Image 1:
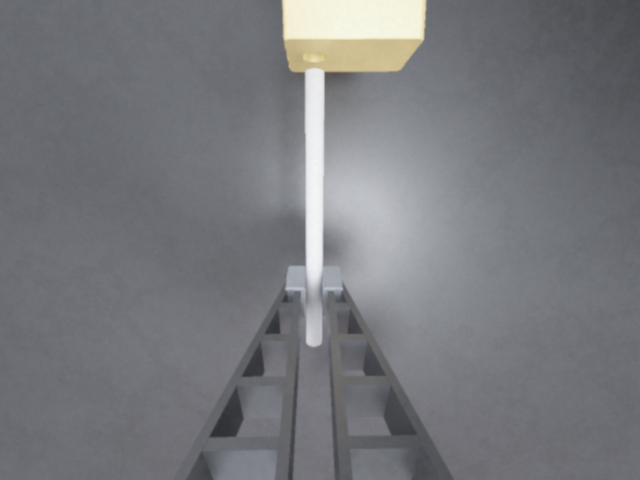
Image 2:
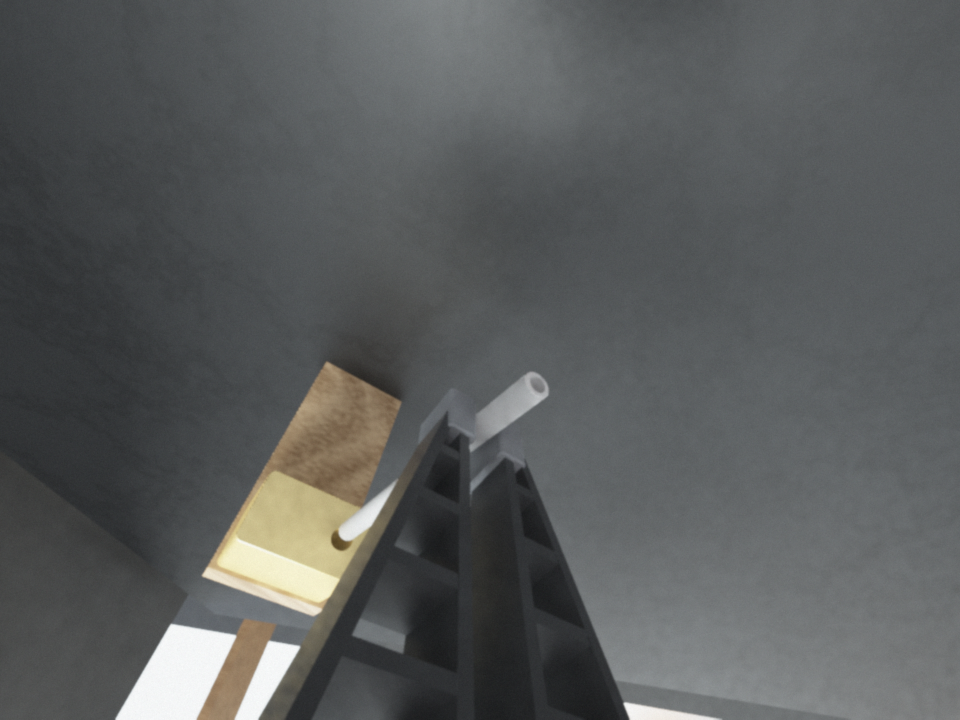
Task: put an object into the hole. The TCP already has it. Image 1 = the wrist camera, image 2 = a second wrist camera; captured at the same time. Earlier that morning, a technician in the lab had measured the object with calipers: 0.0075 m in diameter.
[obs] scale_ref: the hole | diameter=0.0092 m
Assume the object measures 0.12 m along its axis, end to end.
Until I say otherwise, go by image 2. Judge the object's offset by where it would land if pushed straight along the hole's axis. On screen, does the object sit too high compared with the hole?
Yes

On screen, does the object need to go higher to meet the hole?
No
